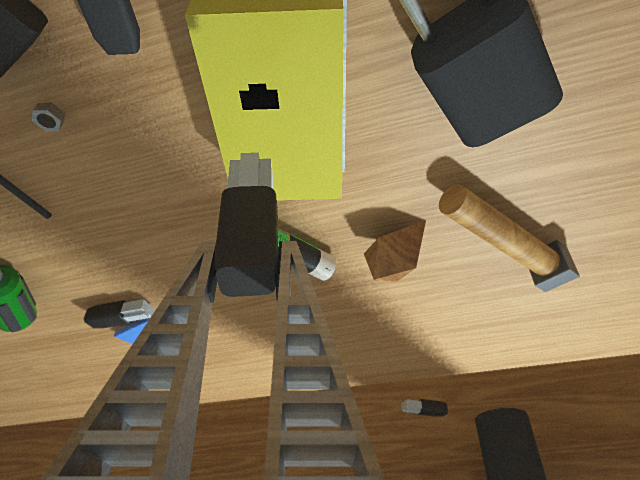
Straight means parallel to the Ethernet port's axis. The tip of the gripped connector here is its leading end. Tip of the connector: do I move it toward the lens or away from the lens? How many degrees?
Toward the lens, 6°
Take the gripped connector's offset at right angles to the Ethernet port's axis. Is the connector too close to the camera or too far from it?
Too far
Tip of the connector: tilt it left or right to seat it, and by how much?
Right by 3°
